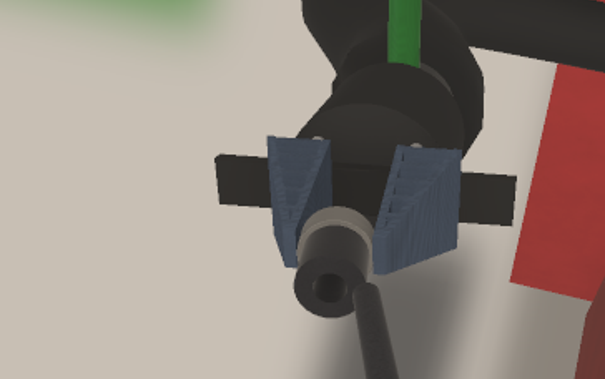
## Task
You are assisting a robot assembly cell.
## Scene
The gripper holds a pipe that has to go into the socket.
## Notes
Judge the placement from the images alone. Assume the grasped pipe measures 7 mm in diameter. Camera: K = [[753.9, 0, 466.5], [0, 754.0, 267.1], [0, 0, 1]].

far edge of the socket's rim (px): [328, 302]
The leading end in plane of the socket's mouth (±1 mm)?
no
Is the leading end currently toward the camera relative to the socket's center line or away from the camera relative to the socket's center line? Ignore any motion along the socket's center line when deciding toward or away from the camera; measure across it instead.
toward
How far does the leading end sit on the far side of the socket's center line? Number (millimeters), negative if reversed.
-6.1
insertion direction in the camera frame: [-0.07, -0.47, 0.88]
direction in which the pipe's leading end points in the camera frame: [-0.21, -0.46, 0.86]
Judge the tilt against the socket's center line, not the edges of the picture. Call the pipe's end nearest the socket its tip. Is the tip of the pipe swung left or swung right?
It's swung left.
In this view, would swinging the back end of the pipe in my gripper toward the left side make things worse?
No
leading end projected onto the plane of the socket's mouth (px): [368, 273]
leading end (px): [366, 294]
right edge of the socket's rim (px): [347, 290]
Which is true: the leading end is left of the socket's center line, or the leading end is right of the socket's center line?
right
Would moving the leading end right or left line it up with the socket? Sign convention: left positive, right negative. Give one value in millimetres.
9.4
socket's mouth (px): [330, 288]
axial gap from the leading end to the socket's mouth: 11.5 mm
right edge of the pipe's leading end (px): [379, 295]
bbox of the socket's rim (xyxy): [312, 273, 347, 302]
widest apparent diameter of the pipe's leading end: 28 px
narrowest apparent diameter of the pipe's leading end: 24 px
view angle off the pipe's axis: 30.2°
